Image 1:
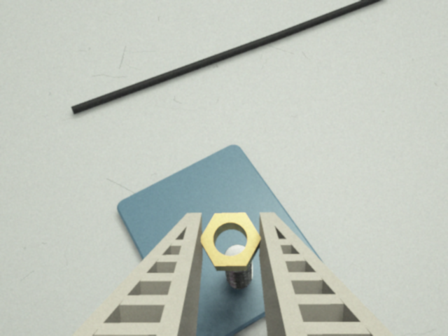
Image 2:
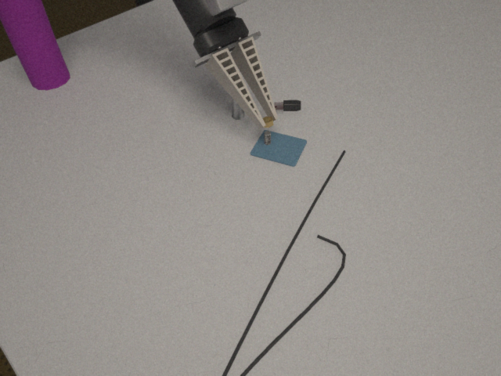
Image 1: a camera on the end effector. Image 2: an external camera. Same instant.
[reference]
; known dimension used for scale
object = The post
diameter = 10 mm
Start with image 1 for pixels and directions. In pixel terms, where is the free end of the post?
(237, 257)

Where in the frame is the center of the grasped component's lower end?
(231, 245)

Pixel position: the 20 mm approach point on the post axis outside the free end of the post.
(235, 233)

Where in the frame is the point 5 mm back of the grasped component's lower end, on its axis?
(230, 241)

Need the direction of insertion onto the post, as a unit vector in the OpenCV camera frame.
[0.06, 0.52, 0.85]

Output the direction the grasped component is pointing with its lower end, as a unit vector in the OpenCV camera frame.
[0.06, 0.37, 0.93]

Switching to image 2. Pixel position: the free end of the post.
(267, 132)

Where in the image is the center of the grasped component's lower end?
(267, 124)

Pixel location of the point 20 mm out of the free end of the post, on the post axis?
(267, 122)

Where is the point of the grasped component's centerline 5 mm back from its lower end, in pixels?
(267, 121)

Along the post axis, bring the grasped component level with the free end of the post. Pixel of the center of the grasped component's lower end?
(267, 132)

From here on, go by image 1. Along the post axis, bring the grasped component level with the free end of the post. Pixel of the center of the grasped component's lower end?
(233, 261)

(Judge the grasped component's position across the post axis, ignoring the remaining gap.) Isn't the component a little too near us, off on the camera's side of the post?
Yes

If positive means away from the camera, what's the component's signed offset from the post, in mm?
-1 mm

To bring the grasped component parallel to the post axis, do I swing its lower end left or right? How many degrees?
Left, 0.9°

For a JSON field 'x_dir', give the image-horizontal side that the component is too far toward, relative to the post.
left

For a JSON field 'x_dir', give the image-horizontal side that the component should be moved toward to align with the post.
right

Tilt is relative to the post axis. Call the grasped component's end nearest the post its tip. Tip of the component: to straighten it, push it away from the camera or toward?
Toward

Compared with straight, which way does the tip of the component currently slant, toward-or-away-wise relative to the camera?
Away from the camera
